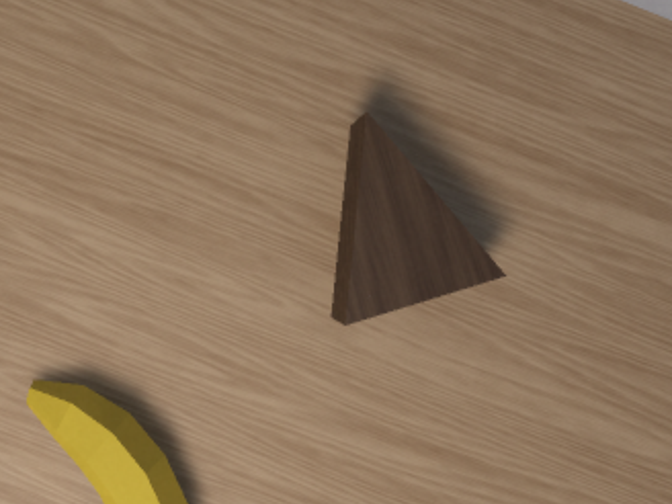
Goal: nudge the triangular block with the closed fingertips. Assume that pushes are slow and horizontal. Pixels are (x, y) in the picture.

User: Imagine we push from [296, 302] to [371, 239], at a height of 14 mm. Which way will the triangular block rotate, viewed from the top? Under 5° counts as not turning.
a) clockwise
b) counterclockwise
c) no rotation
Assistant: c
